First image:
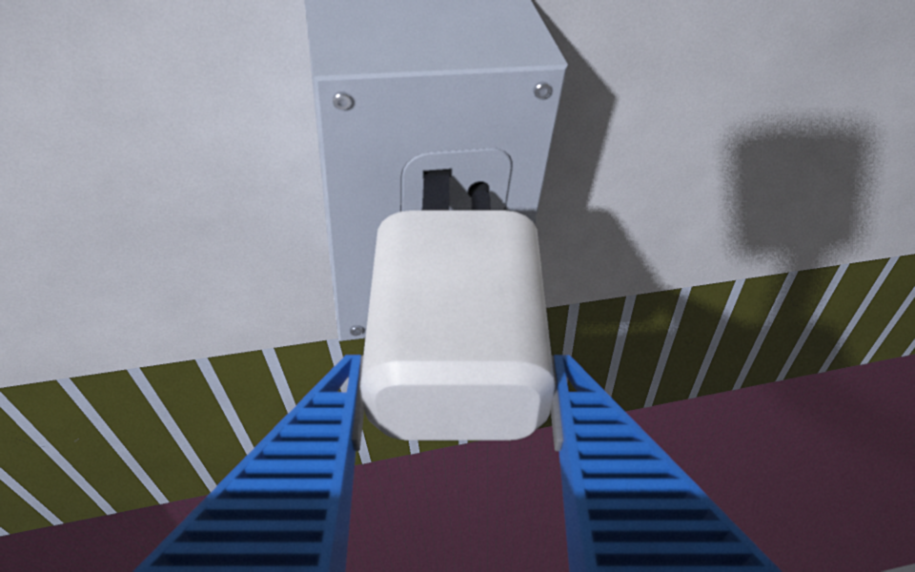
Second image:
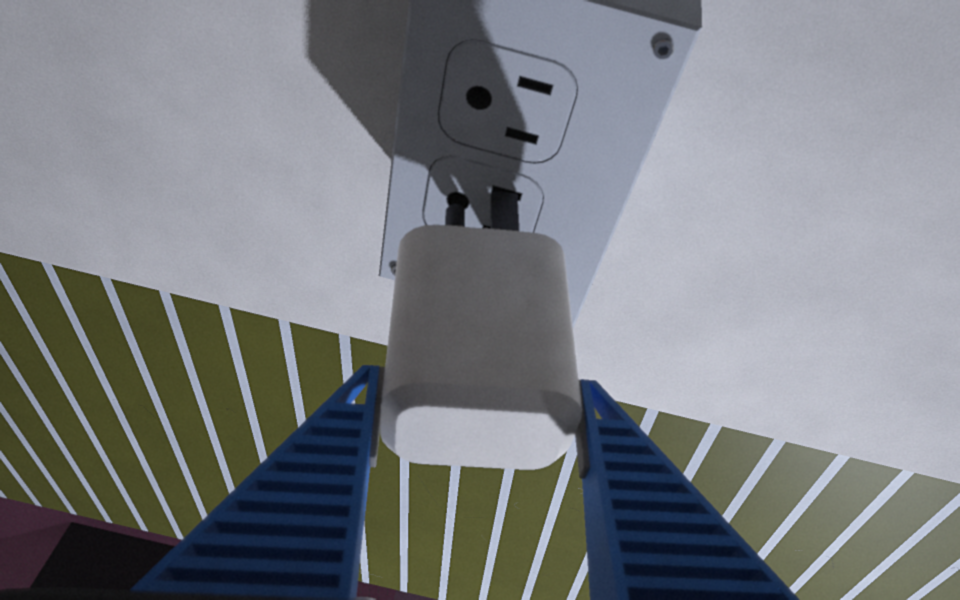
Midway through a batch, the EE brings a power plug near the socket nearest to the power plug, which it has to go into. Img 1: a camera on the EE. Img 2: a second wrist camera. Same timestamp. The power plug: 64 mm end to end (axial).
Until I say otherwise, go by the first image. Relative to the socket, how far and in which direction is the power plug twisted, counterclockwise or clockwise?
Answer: It's twisted 4° counterclockwise.
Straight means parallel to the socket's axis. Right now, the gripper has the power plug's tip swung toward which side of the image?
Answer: Right
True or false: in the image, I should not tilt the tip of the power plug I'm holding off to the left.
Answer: False
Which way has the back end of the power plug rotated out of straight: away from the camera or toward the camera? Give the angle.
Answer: Toward the camera, 3°
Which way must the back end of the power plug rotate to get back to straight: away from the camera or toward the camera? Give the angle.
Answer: Away from the camera, 3°
